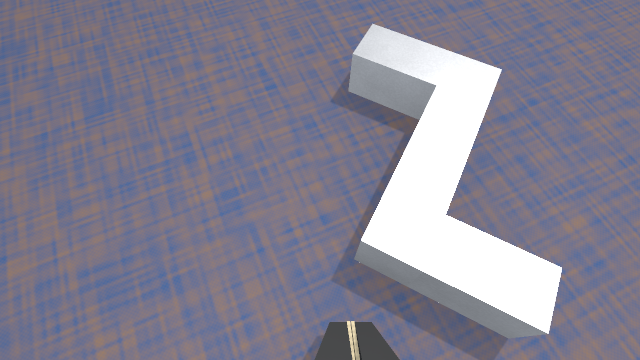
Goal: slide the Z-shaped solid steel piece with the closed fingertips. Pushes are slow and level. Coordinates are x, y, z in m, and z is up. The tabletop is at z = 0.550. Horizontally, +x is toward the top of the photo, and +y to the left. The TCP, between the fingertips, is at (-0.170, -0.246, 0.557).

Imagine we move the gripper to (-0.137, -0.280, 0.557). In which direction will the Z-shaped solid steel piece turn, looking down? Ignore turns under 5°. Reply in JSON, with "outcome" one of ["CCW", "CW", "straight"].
{"outcome": "CCW"}

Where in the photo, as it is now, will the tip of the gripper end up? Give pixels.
(445, 227)
